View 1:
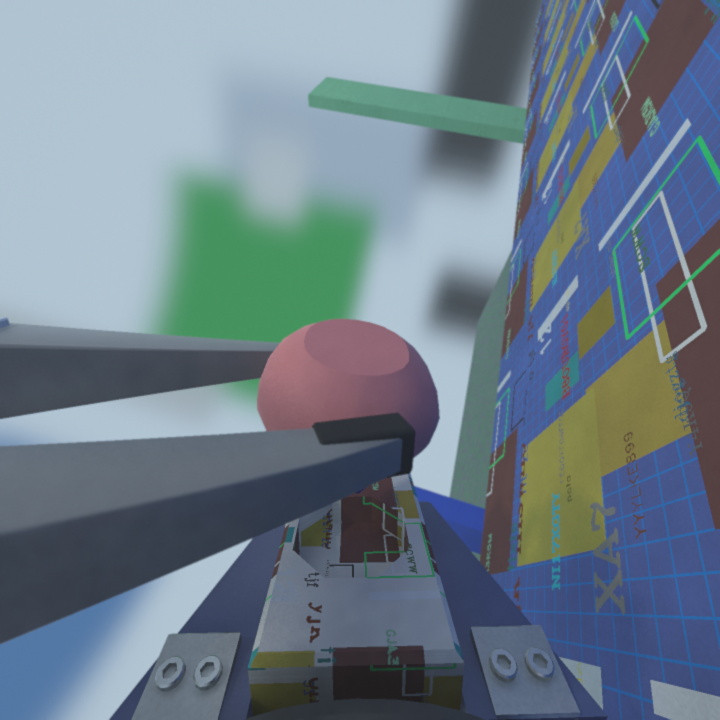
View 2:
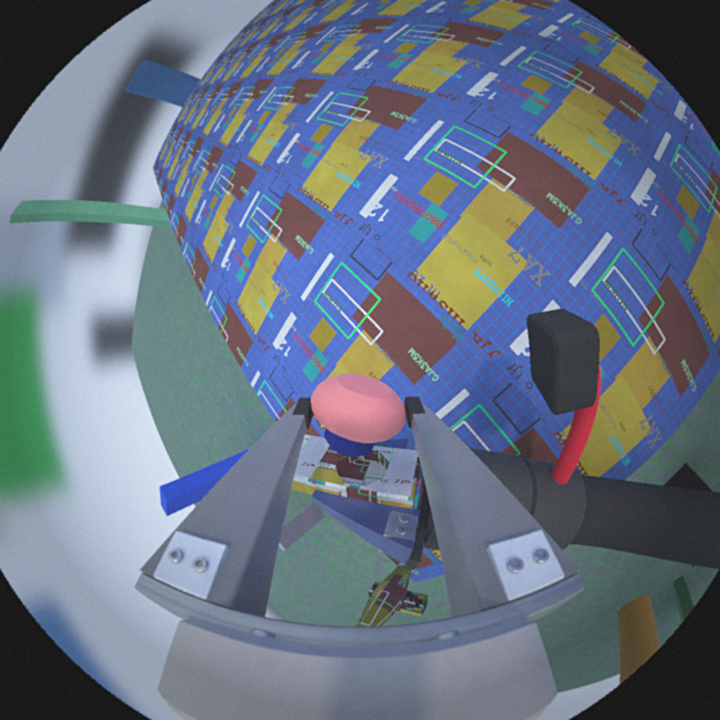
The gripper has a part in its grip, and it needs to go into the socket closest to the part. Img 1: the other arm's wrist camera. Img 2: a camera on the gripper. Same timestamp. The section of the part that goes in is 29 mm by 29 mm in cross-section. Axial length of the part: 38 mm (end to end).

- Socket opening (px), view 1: (351, 531)
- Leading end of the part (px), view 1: (339, 454)
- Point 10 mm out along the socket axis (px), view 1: (351, 502)
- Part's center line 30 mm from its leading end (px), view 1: (352, 370)
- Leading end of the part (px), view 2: (349, 441)
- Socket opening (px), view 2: (361, 465)
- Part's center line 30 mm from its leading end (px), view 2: (361, 397)
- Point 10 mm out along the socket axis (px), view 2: (361, 454)
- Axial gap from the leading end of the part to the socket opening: 22.9 mm
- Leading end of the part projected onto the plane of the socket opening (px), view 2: (352, 468)
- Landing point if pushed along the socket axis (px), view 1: (340, 519)

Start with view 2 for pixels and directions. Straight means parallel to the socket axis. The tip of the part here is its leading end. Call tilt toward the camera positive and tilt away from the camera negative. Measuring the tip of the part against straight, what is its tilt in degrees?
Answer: +3°

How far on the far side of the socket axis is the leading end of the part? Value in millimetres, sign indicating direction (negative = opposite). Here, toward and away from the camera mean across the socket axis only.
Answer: -1.4

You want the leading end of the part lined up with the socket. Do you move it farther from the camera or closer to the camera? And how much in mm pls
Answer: Farther, 1.4 mm

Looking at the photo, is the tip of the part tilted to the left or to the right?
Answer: To the left.

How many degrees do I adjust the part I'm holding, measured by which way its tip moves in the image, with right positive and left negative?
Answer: 17°
